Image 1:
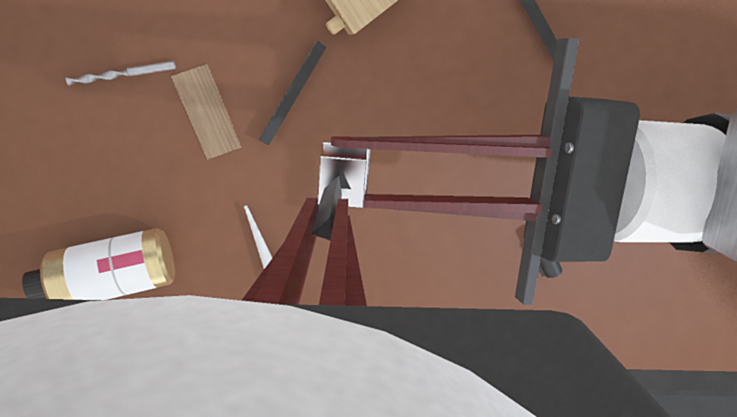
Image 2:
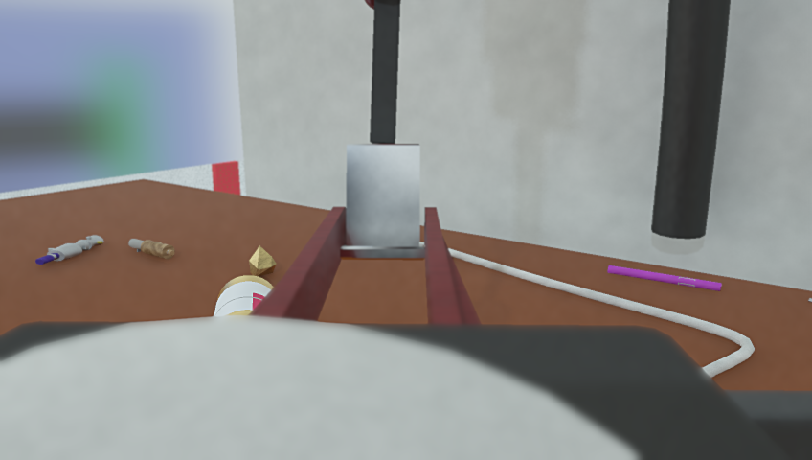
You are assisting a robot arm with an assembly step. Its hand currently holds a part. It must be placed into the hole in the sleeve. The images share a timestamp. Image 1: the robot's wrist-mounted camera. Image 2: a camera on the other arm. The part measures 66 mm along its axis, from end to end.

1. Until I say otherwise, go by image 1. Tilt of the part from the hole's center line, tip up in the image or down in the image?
down

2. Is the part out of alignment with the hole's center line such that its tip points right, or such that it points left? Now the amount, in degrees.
left, 1.0°

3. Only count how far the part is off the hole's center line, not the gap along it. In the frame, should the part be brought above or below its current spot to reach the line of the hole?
Above

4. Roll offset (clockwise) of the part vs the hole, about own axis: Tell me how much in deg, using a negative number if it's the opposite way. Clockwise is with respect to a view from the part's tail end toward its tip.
+15.3

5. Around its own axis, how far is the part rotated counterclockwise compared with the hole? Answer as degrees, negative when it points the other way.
-15.3

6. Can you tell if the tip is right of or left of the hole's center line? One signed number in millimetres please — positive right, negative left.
-2.6
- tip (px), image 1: x=334, y=186
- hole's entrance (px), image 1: x=341, y=182
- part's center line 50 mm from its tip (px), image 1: x=327, y=217
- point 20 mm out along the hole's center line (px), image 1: x=339, y=194
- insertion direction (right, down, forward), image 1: [0.00, -0.26, 0.97]
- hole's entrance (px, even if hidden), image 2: x=385, y=147
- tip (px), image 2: x=381, y=144
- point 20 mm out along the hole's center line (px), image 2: x=385, y=76
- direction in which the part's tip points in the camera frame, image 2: [-0.04, 1.00, 0.03]
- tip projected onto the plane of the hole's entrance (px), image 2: x=381, y=148
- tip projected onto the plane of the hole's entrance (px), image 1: x=335, y=185
